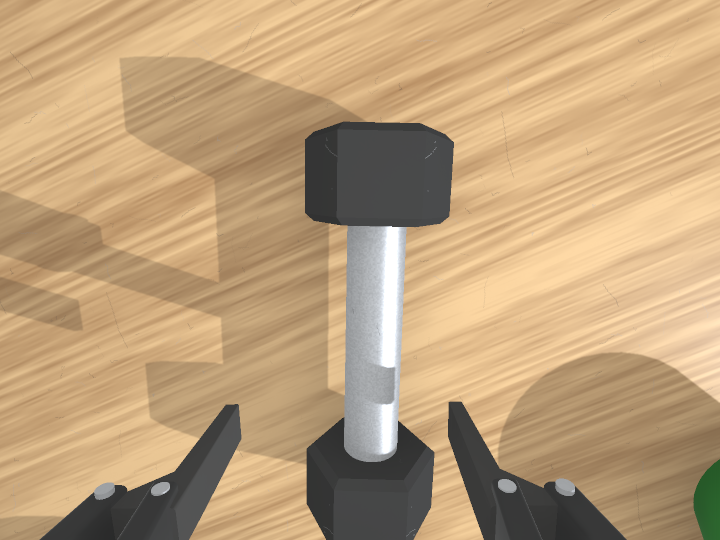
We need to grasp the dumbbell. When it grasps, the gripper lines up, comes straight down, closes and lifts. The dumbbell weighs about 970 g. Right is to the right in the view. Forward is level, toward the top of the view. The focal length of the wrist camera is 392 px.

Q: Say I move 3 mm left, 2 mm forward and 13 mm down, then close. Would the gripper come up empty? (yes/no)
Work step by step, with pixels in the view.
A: Open fingertips: [243, 400] and [435, 398]
Their height above the table: 33 mm
Way in: clear.
The fingers overlap it by 4 mm from their tips.
They meet a corner or a slope.
That's too steep for friction to hold.
Answer: yes
